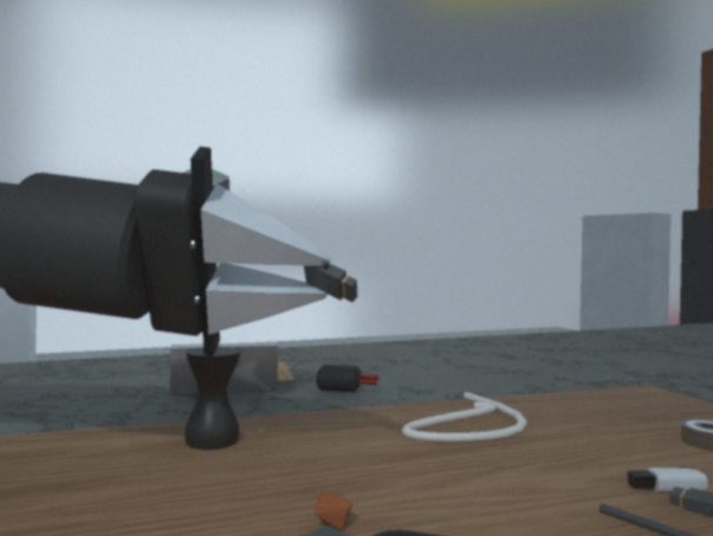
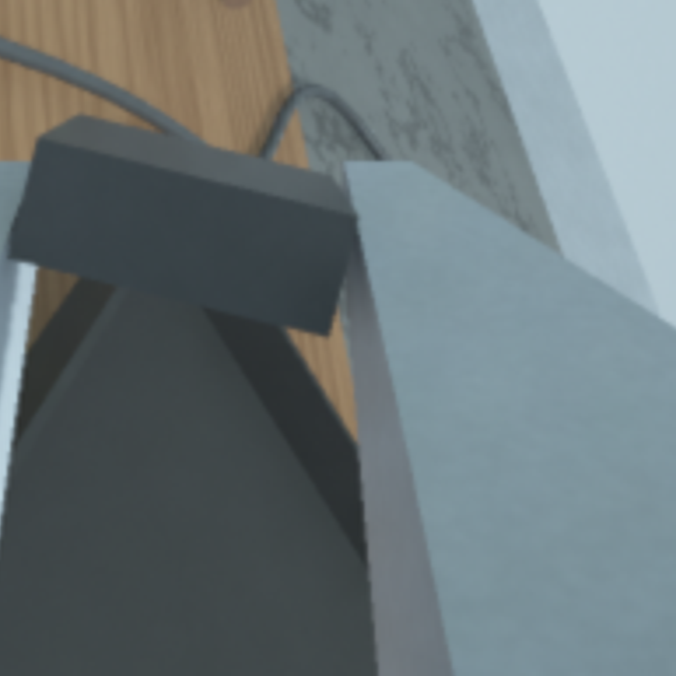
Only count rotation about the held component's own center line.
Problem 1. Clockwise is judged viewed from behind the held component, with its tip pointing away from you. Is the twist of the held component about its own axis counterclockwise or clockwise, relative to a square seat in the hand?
clockwise
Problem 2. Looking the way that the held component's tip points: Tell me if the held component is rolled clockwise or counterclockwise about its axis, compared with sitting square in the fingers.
clockwise
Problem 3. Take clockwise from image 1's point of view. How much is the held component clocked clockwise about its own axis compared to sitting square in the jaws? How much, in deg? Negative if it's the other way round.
-14
